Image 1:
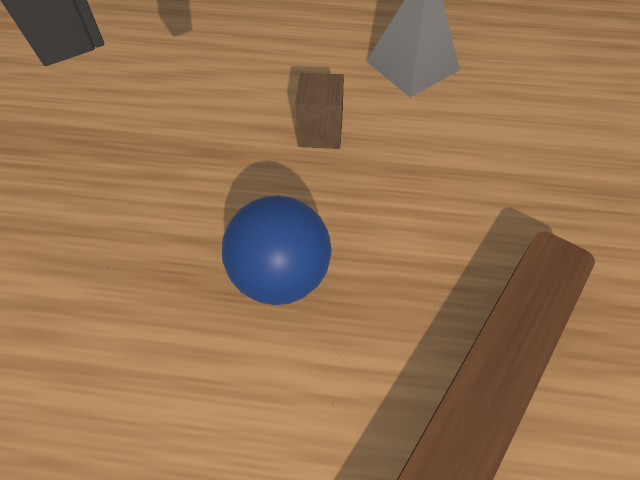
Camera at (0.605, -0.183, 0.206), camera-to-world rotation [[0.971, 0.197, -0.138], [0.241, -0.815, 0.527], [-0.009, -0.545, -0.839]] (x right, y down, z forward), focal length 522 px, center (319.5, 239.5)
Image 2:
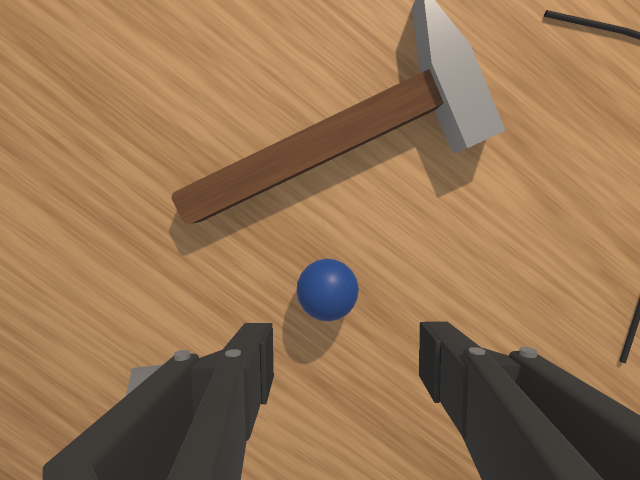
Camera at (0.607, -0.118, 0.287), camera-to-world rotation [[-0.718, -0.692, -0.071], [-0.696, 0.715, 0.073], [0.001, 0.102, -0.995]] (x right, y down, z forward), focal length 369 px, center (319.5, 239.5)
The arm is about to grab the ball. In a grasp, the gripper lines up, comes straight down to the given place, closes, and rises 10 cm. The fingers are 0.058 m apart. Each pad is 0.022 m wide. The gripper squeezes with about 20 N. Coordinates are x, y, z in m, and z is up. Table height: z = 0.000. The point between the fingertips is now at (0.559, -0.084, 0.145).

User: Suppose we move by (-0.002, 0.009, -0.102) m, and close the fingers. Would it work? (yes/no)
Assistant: no
